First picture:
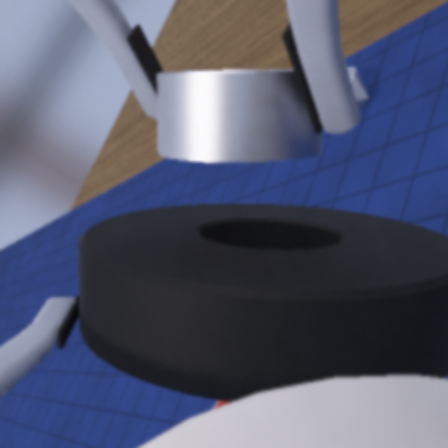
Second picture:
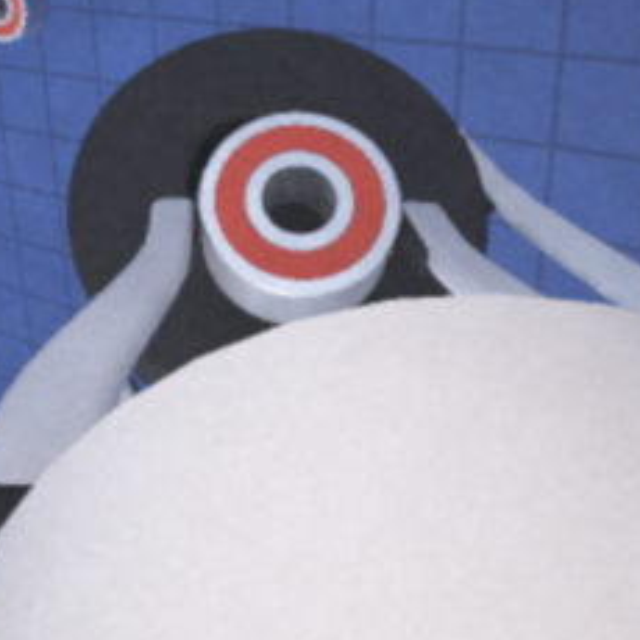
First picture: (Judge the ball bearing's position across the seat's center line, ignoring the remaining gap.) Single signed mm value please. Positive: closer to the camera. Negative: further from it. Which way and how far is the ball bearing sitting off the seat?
19
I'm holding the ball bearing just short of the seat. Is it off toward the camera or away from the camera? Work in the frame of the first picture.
It's off toward the camera.
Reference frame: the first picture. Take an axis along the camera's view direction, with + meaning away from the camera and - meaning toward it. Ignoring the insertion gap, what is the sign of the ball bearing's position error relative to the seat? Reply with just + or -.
-
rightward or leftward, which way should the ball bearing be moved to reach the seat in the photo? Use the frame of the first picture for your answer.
rightward
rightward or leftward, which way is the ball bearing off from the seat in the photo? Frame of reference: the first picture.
leftward
